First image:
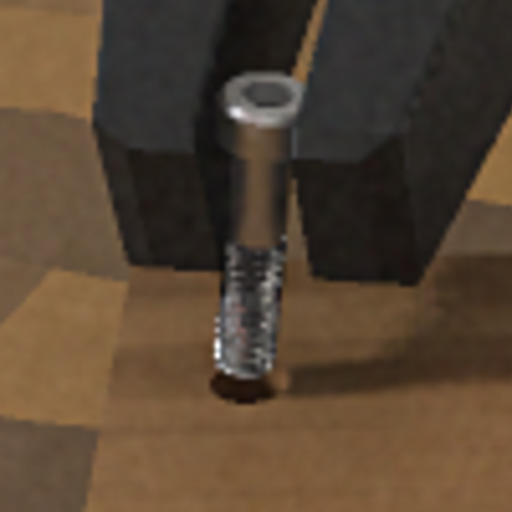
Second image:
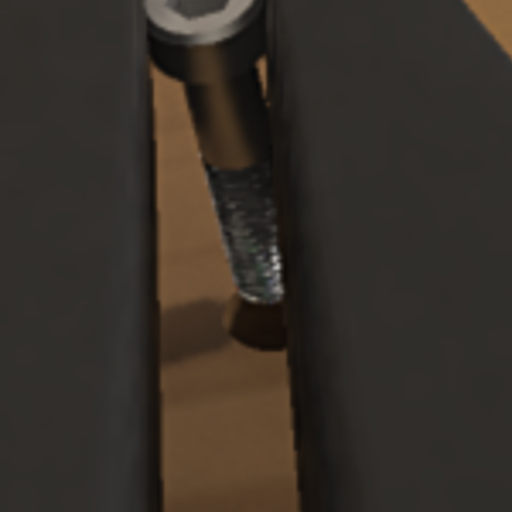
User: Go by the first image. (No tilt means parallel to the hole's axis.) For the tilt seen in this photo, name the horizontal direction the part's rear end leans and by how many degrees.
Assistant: Right, 8.0°
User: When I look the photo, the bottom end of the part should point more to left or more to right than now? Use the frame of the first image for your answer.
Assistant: right
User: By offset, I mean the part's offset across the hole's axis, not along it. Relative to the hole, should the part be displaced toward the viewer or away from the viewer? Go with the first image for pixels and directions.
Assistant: Away from the viewer
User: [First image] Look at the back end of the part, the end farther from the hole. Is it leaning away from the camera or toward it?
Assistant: Toward it
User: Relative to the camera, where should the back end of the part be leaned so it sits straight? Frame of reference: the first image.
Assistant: Away from the camera
